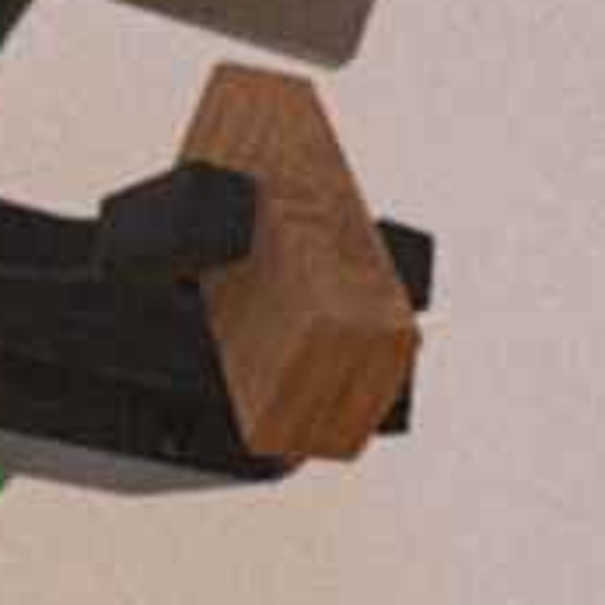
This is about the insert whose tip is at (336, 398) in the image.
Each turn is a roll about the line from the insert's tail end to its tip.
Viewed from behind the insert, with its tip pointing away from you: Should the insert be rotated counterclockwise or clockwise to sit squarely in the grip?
counterclockwise

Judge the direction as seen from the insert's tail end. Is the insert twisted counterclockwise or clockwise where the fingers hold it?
clockwise

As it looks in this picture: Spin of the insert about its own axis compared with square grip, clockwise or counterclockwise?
counterclockwise

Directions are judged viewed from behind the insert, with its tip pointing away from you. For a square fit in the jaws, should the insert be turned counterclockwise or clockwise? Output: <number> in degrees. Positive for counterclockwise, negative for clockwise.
10
